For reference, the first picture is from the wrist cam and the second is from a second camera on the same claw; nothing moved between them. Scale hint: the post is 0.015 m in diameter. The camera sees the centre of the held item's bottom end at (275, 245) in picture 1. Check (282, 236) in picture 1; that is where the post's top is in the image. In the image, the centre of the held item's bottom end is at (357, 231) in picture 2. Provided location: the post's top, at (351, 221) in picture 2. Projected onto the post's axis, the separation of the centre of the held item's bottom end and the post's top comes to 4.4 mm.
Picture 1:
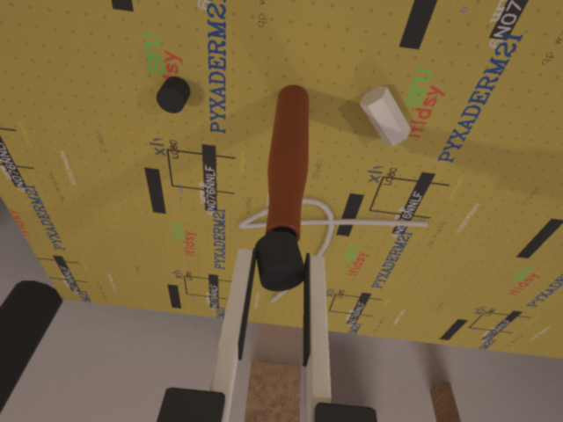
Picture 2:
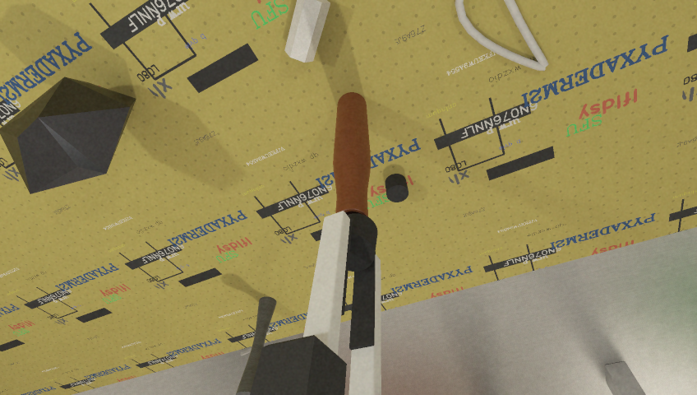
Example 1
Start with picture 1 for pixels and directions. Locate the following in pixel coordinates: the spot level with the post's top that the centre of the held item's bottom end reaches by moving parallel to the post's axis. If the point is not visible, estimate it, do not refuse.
(276, 238)
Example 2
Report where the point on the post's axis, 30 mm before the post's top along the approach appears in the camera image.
(277, 298)
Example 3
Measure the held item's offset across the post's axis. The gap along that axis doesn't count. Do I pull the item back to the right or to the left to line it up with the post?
right
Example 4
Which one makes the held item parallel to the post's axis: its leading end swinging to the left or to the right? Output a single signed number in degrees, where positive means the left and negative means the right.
-14
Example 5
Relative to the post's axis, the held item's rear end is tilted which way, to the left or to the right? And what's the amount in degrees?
Right, 14°
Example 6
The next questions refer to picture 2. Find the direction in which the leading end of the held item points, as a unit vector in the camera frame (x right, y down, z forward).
[0.15, -0.43, 0.89]
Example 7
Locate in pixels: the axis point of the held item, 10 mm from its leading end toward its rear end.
(354, 244)
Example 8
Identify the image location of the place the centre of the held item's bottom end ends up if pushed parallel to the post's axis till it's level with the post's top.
(357, 224)
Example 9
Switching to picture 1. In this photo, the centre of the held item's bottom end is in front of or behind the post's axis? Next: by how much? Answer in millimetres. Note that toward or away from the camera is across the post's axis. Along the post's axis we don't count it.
Behind, 1.3 mm
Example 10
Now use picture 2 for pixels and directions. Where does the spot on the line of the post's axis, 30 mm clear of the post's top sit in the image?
(351, 276)
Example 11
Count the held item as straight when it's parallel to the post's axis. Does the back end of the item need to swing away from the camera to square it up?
Yes
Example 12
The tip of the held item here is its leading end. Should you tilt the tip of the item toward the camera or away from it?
toward
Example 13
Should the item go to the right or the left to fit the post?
It should go to the left.
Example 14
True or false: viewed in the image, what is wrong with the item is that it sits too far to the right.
True
